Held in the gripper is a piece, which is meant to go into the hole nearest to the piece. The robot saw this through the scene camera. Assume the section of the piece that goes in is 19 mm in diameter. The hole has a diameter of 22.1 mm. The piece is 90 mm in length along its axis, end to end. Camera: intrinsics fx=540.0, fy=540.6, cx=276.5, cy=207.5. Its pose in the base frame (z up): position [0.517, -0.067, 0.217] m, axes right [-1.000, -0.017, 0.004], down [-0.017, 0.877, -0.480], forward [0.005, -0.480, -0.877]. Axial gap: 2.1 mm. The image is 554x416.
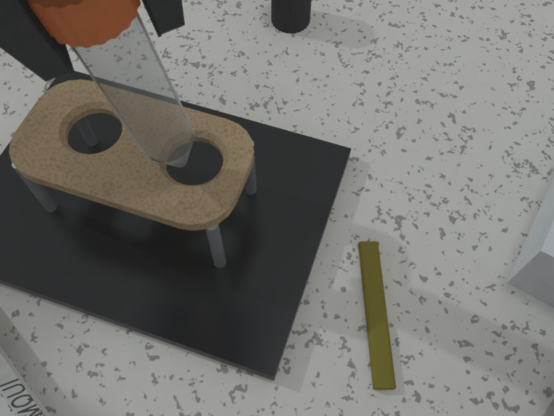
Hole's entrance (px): (193, 157)
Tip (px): (180, 161)
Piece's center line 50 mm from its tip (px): (133, 79)
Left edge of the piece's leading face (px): (174, 163)
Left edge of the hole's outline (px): (164, 164)
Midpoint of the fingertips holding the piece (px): (111, 39)
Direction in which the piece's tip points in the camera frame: [0.11, 0.40, 0.91]
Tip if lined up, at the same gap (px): (192, 154)
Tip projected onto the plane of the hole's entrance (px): (181, 164)
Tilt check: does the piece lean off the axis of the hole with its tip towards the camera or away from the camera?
Away
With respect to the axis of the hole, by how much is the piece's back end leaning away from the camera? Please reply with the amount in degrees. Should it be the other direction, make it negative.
-3
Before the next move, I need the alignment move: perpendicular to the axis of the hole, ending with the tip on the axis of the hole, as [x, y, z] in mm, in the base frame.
[-4.3, -3.3, 0.0]
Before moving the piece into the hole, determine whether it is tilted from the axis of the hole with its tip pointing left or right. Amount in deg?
Right, 8°
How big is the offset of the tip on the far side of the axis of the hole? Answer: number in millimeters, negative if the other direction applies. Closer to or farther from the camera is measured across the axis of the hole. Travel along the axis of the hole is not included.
-2
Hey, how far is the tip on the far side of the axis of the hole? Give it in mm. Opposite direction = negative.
-2
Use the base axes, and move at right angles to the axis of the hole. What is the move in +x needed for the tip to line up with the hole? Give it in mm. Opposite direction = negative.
-4
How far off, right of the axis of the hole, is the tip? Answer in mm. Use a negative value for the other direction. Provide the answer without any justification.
-5
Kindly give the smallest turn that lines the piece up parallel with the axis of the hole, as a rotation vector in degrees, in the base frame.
[5, -6, 0]
